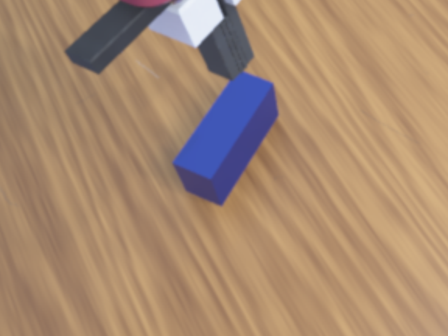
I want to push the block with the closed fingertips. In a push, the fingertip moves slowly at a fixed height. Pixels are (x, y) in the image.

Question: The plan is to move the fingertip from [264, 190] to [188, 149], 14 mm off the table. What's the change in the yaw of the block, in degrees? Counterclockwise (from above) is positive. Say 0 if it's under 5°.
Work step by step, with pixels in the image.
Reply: In the image, it goes mostly left.
The center of mass is at [229, 137].
The push's line passes below the center of mass.
Pushing left, below the center of mass, turns it clockwise.
Answer: -56
